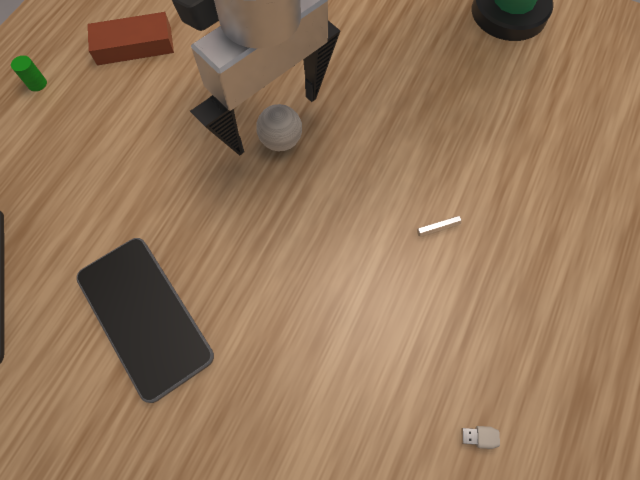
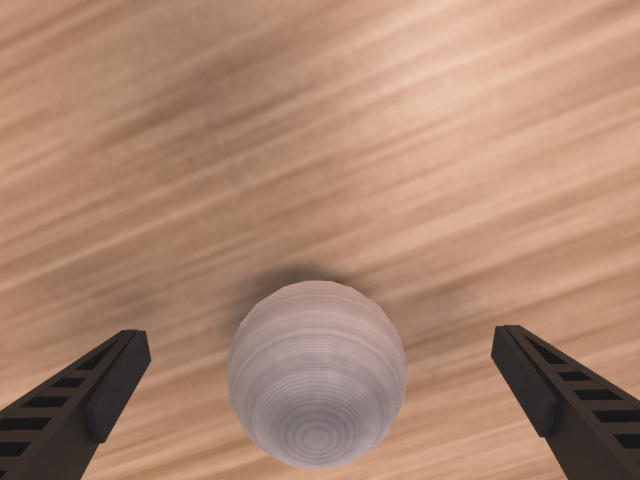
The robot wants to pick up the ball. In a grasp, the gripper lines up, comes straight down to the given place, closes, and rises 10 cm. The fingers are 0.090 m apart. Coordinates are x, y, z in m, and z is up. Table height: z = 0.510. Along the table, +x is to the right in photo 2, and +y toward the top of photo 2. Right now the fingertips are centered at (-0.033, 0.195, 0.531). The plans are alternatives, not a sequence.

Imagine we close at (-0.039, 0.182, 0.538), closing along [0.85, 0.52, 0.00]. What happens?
It's held firmly, and lifts cleanly.

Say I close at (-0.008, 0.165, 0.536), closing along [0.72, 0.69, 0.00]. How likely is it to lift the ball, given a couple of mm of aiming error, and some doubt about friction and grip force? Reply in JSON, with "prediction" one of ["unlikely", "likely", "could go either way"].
{"prediction": "unlikely"}

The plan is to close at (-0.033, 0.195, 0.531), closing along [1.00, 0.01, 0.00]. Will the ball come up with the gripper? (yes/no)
yes

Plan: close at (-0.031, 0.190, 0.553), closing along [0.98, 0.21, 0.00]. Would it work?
No

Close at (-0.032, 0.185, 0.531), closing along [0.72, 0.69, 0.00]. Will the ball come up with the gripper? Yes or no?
Yes

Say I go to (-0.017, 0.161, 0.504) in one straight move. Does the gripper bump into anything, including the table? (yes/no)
yes

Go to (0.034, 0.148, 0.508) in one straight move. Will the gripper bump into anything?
Yes

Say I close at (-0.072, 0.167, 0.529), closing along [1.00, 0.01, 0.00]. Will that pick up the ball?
No.

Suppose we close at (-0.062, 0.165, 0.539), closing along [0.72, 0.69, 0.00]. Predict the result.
A finger hits the ball on the way in.

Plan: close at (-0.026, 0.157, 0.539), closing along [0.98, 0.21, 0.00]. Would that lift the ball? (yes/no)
no
